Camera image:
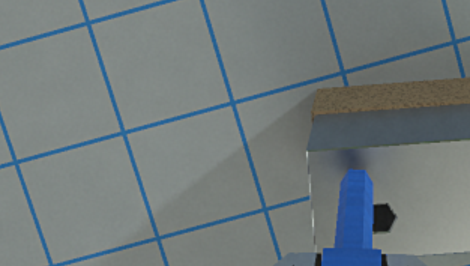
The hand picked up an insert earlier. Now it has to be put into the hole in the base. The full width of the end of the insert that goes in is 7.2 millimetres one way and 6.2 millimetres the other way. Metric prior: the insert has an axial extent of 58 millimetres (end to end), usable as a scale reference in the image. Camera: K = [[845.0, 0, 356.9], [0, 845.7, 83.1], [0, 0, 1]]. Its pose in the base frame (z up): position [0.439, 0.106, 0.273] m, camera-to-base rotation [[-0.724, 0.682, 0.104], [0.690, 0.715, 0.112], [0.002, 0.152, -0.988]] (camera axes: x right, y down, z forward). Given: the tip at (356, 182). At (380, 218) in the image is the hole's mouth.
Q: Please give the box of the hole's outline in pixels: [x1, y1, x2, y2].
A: [365, 204, 395, 232]

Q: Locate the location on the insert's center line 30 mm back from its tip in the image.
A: (353, 245)

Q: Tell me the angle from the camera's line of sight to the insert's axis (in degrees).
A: 23°

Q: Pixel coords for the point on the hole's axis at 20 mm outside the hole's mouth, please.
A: (383, 248)

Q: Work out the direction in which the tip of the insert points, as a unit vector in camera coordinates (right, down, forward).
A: [0.02, -0.28, 0.96]

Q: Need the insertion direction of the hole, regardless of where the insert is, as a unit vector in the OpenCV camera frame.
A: [0.00, -0.15, 0.99]

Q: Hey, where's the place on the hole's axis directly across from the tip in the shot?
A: (381, 229)

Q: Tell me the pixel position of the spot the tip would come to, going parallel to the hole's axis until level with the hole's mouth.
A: (356, 173)

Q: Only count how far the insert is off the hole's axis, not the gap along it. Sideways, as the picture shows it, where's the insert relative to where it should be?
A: Too far left

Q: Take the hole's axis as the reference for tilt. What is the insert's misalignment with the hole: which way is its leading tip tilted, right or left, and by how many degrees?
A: Right, 2 degrees

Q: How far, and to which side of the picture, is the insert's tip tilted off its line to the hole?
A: 2° to the right

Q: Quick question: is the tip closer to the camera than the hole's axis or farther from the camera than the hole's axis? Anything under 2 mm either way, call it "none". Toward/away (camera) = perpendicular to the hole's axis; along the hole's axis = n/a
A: closer

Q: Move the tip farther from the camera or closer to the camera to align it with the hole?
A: farther

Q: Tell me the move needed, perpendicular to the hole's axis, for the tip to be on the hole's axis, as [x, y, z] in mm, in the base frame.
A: [3.5, 11.6, 0.0]

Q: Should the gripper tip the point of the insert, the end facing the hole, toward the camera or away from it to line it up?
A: Away from it

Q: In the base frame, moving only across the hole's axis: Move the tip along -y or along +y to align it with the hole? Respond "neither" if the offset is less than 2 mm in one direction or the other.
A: +y

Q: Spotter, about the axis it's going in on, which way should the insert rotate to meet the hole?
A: Counterclockwise

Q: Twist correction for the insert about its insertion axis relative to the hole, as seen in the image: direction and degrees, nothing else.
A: counterclockwise 5°
